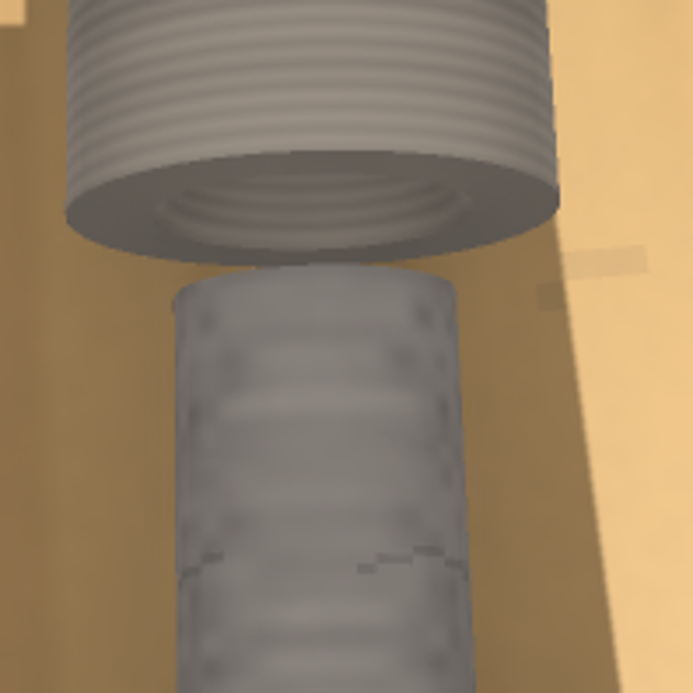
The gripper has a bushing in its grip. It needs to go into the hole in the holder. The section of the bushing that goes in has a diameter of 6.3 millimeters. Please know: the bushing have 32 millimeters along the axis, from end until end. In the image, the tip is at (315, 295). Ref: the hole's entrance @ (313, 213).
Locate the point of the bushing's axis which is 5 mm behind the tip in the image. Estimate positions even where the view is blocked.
(321, 527)
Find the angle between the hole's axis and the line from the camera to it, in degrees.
77 degrees
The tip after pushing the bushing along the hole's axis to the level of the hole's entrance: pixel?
(312, 206)
